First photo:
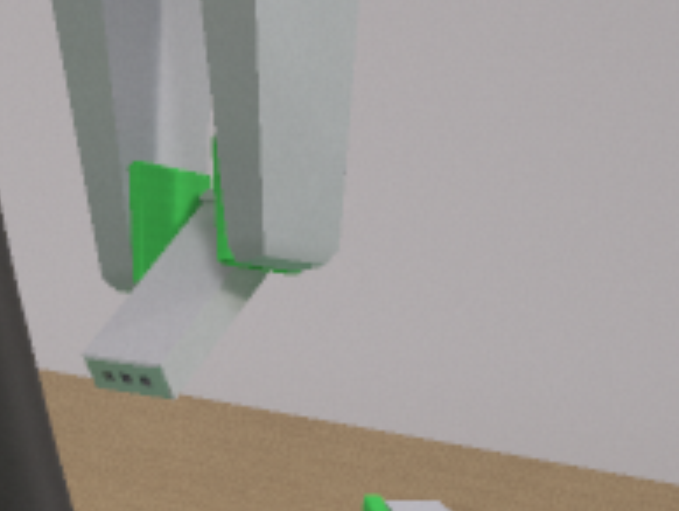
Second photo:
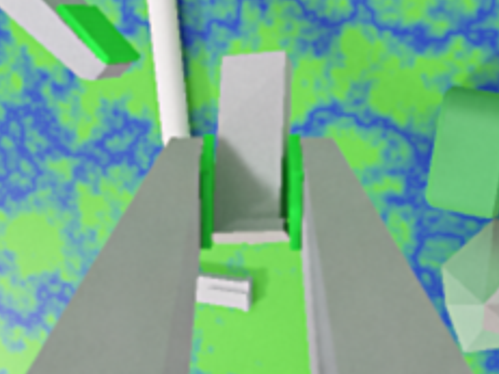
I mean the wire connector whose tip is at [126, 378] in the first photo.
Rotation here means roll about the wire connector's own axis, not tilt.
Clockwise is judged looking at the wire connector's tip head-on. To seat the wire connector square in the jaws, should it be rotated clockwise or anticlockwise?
Anticlockwise
